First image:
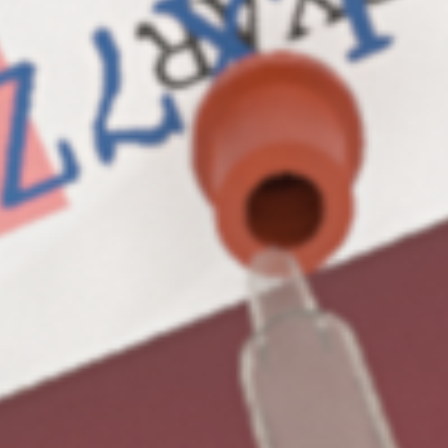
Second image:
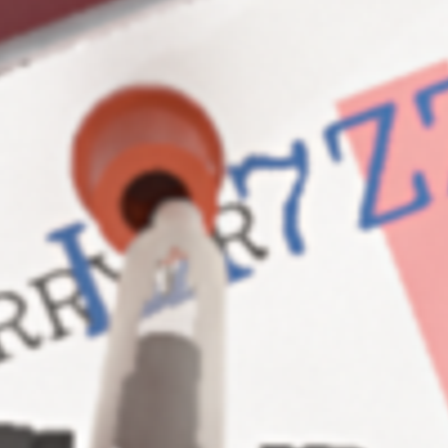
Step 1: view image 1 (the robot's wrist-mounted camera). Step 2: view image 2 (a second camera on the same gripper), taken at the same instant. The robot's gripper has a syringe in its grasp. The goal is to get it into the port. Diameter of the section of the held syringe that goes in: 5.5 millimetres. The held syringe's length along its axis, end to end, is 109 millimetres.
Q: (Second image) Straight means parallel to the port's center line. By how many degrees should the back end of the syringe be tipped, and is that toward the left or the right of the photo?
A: 5°, toward the right.
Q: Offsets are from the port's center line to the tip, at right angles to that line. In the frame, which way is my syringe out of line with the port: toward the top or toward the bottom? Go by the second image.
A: top
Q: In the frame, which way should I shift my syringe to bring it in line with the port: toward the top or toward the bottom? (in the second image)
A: bottom
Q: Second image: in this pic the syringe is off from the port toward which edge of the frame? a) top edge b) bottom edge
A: a
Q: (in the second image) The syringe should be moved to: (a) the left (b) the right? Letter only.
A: a
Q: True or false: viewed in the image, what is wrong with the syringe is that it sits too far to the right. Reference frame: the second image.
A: True
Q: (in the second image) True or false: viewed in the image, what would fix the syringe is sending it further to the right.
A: False
